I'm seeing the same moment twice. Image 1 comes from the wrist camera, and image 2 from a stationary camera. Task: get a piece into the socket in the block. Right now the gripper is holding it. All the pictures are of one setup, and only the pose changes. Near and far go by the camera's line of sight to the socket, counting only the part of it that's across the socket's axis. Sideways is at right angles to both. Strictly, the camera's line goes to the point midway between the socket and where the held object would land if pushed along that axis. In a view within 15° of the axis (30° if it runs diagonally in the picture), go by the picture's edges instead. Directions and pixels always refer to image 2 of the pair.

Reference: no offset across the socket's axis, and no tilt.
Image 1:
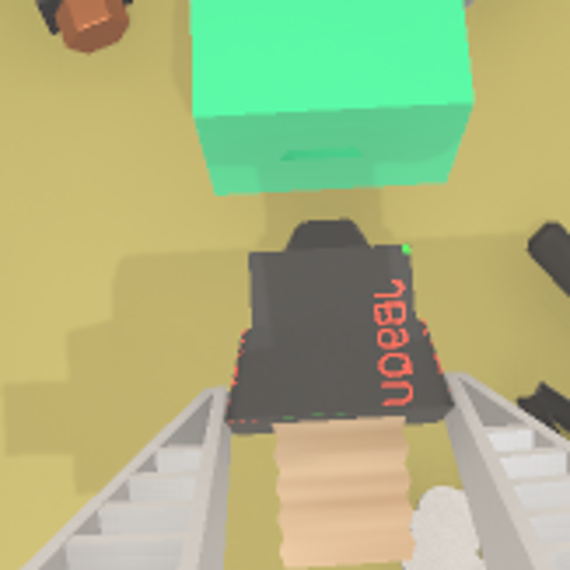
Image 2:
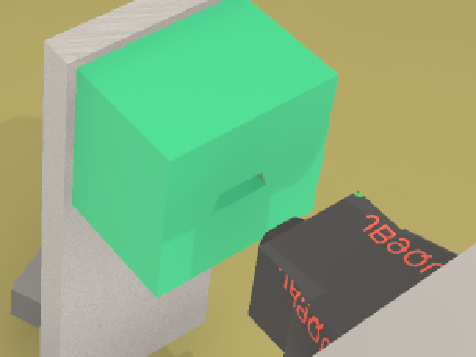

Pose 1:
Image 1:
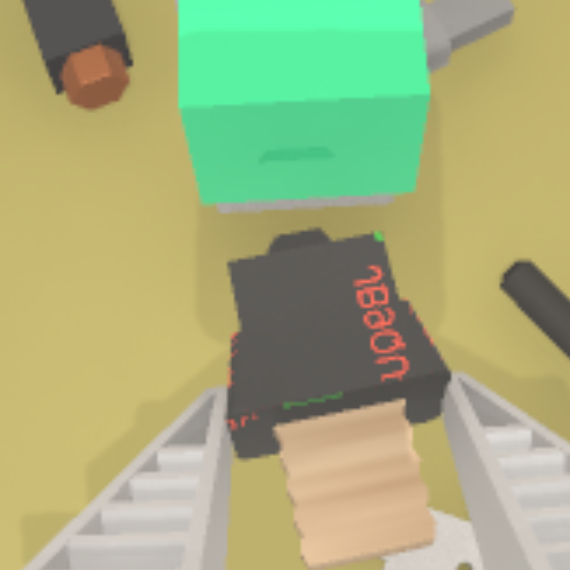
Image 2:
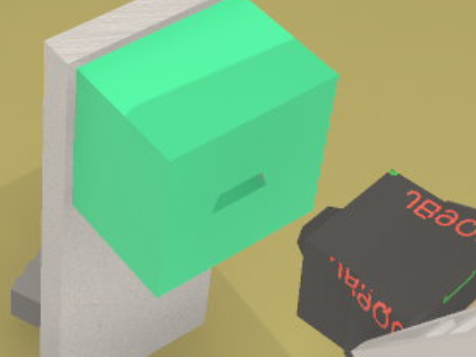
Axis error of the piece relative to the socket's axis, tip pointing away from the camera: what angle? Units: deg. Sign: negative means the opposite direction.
-2
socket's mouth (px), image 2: (239, 191)
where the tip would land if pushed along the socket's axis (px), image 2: (242, 154)

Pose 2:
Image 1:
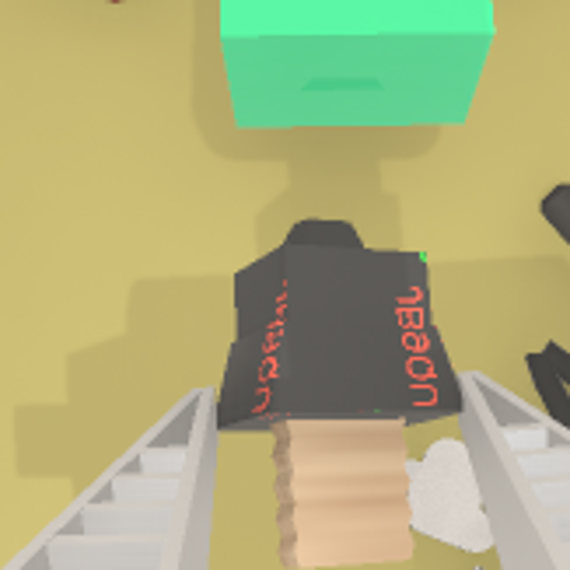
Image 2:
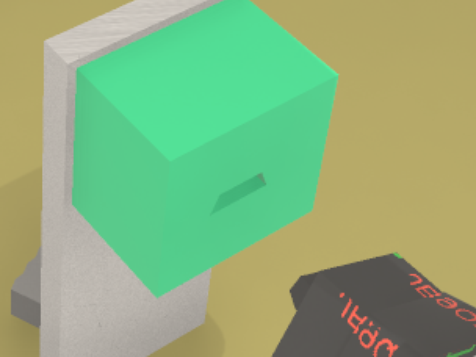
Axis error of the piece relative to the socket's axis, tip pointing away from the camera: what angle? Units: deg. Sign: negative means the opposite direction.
-1
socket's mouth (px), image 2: (239, 191)
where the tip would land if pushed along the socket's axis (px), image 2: (226, 198)

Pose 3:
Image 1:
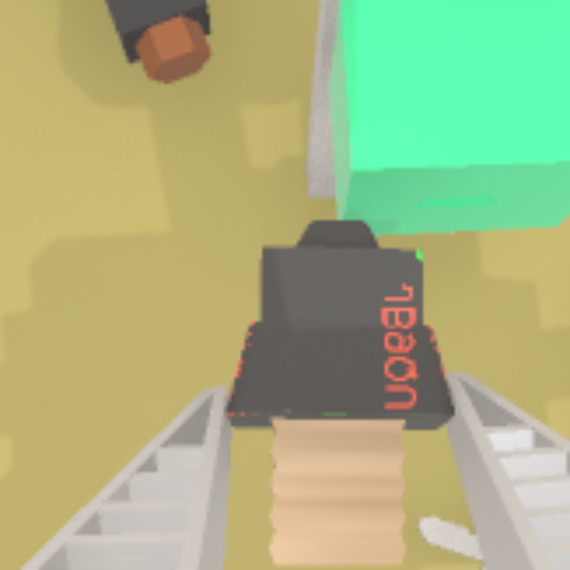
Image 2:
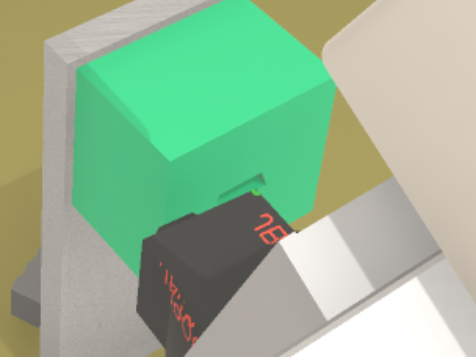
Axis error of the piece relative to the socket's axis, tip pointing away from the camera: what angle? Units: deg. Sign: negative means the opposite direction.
2
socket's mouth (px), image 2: (239, 191)
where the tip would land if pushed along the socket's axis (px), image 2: (158, 208)
